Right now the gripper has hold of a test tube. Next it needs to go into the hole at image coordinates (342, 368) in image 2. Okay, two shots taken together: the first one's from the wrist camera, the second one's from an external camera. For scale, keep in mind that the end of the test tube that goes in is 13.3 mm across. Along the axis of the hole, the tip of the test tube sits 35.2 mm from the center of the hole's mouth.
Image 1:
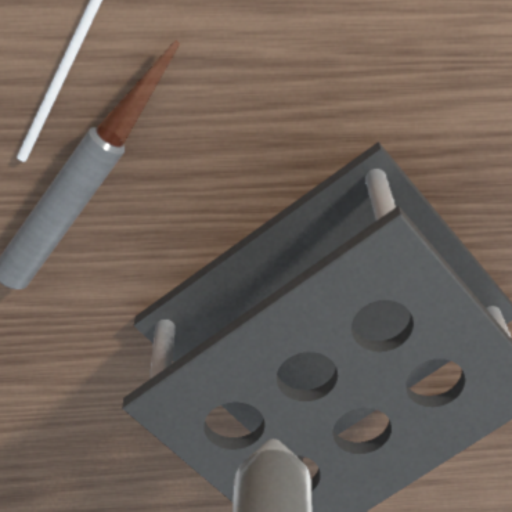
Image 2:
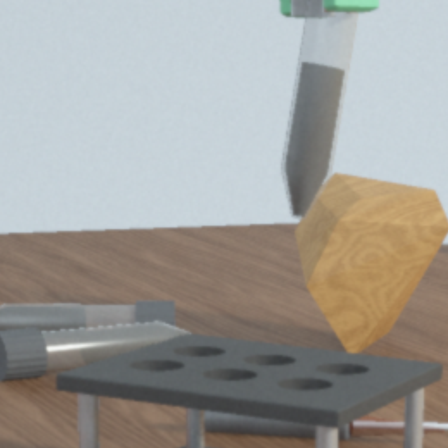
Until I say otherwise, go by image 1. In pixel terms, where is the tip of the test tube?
(273, 446)
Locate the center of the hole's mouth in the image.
(382, 326)
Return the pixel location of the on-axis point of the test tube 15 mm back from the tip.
(272, 492)
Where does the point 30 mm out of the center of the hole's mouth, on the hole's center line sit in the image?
(403, 416)
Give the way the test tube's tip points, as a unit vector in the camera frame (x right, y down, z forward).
[-0.07, -0.28, 0.96]
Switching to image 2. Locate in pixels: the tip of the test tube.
(298, 219)
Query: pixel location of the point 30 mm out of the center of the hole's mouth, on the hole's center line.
(344, 252)
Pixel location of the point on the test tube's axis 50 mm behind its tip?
(329, 27)
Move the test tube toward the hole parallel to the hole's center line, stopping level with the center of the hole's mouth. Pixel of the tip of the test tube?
(296, 350)
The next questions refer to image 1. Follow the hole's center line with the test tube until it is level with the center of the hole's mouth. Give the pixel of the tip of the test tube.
(266, 335)
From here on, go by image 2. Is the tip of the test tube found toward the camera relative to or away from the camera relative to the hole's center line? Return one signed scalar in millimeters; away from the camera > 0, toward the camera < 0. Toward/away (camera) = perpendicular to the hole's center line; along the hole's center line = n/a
22.4
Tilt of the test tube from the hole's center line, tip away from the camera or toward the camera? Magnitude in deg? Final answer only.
toward, 7.1°
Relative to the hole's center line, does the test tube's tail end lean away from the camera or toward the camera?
away
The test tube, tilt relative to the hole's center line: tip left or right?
left
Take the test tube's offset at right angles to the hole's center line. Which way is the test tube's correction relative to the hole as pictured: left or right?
Right
